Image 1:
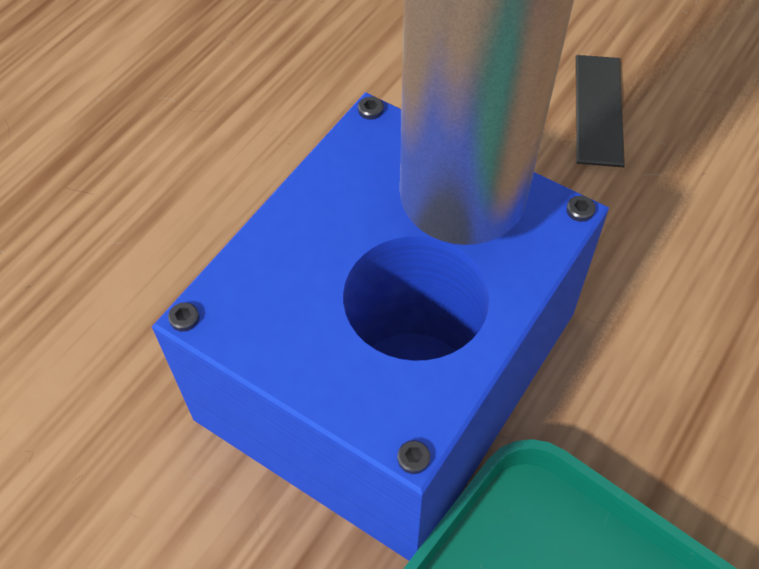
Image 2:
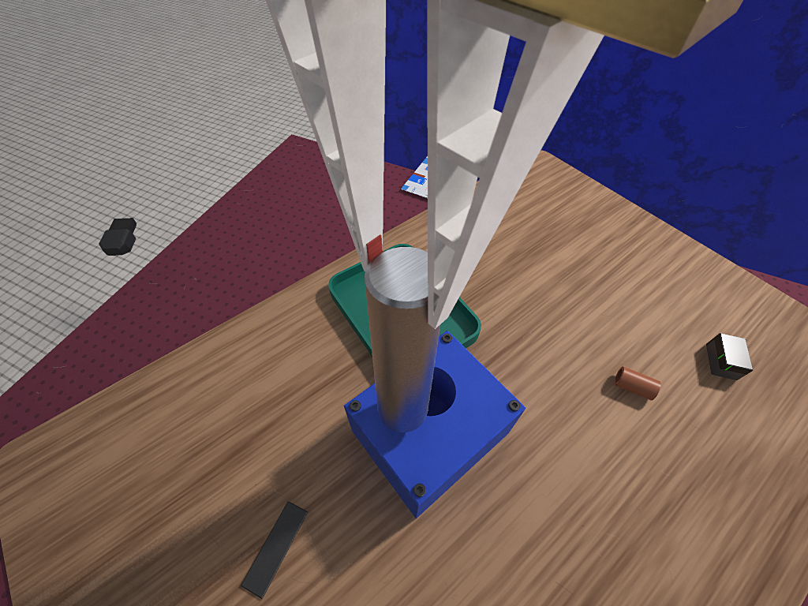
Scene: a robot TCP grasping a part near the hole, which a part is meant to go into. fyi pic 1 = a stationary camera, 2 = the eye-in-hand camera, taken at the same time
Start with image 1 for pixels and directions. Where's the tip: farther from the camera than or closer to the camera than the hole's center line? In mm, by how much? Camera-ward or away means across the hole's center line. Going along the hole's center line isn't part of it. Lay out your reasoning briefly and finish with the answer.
Image 1: tip at (462, 195), hole at (416, 295)
Image 2: tip at (402, 409), hole at (429, 390)
Let g be the gap along the axis, d the offset away from image 1's camera, and s the offset to the right in image 1
s ≈ 9.0 mm
In image 1 it looks 24.2 mm out along the axis: 0.53 g + 0.85 d - 0.03 s = 24.2
In image 2 it looks -13.3 mm out along the axis: 0.39 g - 0.89 d + 0.23 s = -13.3
Solving: g = 10.8 mm, d = 22.0 mm
So: 22.0 mm farther

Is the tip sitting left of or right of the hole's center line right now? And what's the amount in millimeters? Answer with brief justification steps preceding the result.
Tip at (462, 195), hole at (416, 295)
Gap along the axis ≈ 10.9 mm
Pushed straight in, it lands at (459, 223)
Its miss has a component of 37.6 px right
Scale that way ≈ 4.18 px/mm
Offset = 37.6 / 4.18 = 9.0 mm
So: 9.0 mm right

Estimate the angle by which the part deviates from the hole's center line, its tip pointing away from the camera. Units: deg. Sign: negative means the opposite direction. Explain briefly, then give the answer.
Tip at (462, 195)
50 mm back along its center line: (482, 40)
If it were straight, that would be at (480, 31)
The difference has a component of 8.8 px closer to the camera
At about 3.67 px/mm, that's 8.8 / 3.67 = 2.4 mm
Its rear end leans asin(2.4 / 50) = 3° that way, so its tip points farther from the camera
So: 3
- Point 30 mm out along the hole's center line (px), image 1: (419, 218)
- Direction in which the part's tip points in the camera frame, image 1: [0.01, 0.50, 0.87]
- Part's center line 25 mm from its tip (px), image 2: (403, 390)
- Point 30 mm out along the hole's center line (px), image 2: (432, 369)
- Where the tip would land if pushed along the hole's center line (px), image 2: (402, 415)

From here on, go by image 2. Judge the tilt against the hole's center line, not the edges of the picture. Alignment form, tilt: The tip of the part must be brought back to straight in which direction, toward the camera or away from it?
The tip must be brought back 3° away from the camera.
